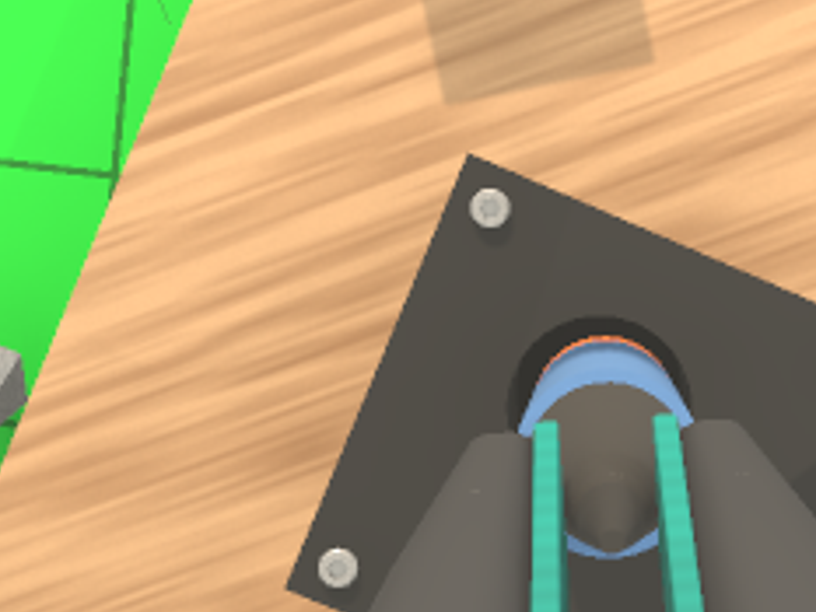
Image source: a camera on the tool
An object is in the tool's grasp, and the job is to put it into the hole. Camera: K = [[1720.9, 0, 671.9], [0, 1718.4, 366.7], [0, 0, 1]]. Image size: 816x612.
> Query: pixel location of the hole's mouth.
(599, 408)
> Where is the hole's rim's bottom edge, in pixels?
(599, 499)
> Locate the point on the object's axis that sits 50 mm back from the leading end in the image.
(607, 453)
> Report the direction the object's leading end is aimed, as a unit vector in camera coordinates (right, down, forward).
[-0.04, -0.07, 1.00]
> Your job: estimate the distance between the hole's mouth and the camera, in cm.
22.6 cm
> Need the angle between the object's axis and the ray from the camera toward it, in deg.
5°
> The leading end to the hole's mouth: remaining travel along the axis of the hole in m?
Unclear when looking along the axis: roughly 0.0000 to 0.0110 m. A side view would help.
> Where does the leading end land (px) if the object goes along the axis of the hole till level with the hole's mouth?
(604, 402)
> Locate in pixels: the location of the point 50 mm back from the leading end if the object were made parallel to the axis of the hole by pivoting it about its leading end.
(607, 454)
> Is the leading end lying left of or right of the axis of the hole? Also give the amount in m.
Right, 0.0006 m
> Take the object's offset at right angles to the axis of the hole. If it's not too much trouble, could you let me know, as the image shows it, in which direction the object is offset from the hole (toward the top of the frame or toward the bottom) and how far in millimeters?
Toward the top of the frame, 0.8 mm
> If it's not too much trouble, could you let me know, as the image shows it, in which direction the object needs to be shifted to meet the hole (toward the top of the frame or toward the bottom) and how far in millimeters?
Toward the bottom of the frame, 0.8 mm
